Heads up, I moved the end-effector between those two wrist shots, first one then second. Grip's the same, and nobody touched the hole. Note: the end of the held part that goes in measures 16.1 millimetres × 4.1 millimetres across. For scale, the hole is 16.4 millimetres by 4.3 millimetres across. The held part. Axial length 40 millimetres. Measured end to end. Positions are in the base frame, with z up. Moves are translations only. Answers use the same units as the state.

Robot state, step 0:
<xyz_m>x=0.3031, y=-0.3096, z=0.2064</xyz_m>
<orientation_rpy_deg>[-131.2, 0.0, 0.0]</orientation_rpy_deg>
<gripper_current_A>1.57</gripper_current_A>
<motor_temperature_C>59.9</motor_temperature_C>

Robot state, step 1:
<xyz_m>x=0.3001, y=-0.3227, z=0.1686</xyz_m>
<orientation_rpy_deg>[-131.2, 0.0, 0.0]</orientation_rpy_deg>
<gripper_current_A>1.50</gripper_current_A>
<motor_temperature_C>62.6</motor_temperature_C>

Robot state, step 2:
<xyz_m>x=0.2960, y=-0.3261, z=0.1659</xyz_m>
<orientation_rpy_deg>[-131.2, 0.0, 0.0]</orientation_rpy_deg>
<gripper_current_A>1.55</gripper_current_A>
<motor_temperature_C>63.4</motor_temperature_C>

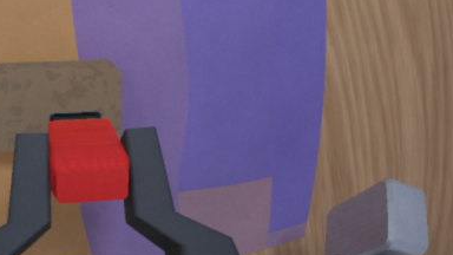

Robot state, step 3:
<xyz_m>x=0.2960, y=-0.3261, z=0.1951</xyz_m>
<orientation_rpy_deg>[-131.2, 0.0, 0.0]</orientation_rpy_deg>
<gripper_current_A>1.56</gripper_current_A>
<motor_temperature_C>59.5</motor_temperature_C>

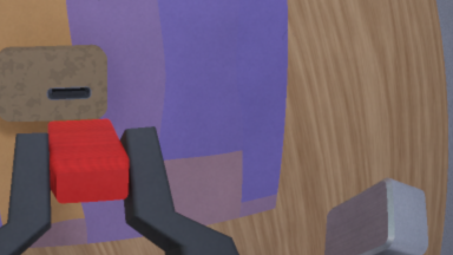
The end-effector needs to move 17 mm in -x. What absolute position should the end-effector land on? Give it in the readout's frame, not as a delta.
x=0.2790, y=-0.3261, z=0.1951
